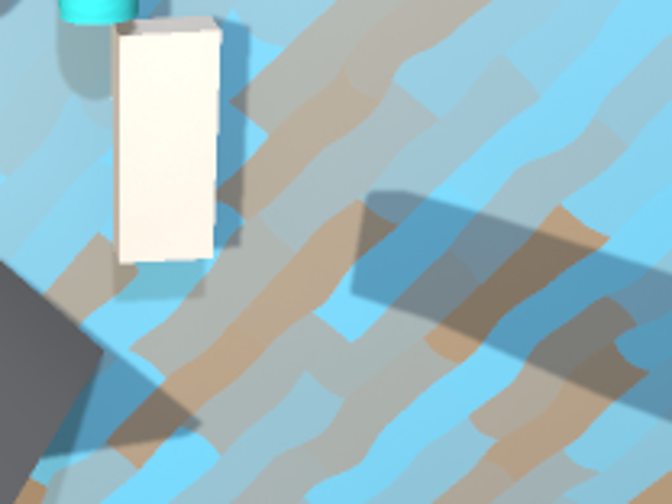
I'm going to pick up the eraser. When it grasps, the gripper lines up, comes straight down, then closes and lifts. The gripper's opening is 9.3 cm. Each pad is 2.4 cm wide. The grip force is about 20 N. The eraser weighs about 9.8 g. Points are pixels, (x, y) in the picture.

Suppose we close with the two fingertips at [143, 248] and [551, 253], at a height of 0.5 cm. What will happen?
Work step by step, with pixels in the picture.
Way in: a finger hits the eraser at [118, 211].
Answer: A finger hits the eraser on the way in.
